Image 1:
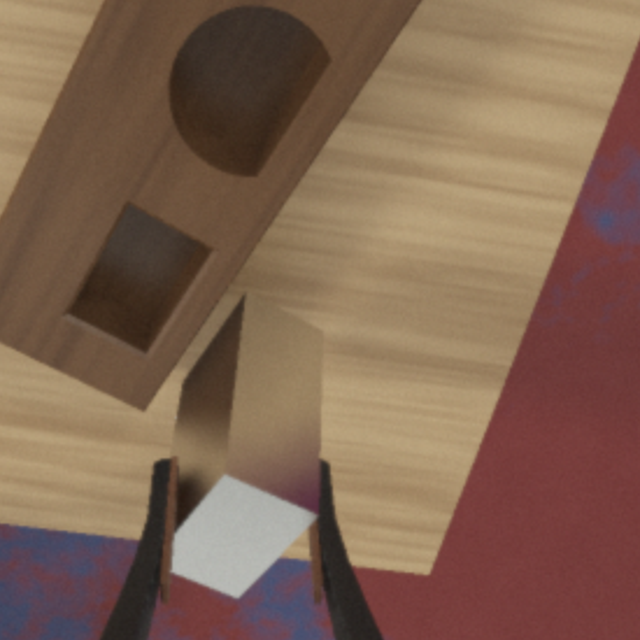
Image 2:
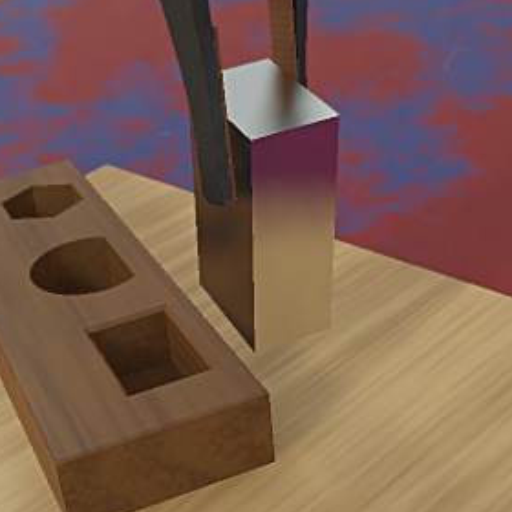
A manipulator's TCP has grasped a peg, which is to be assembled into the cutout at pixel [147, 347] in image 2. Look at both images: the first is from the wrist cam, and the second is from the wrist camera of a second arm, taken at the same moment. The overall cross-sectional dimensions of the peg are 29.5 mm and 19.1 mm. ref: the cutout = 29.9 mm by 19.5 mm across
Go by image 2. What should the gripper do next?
Swing the peg's rear end 2.9 degrees left and 6.6 degrees away from the camera, pivoting on its tip. Shift the peg 27.8 mm left and 8.2 mm toward the camera. Then push it straight in.
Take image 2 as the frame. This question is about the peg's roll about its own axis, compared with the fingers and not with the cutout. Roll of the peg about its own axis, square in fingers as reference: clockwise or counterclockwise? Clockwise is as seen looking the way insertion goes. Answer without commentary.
Clockwise
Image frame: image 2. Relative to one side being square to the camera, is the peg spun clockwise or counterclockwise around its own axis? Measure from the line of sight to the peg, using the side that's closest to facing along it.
Counterclockwise
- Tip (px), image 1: (250,356)
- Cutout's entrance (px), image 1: (138,285)
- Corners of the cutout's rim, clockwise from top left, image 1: (129,206), (213,252), (146,355), (67,316)
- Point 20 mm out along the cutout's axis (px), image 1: (128,335)
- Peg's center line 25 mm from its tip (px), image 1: (242,435)
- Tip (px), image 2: (262,305)
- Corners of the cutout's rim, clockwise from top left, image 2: (88,330), (163,306), (211,366), (129,393)
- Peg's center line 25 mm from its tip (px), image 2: (261,214)
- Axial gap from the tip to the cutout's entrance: 2.5 mm
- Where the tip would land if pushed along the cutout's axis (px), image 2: (263,314)
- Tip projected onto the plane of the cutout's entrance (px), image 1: (250,350)
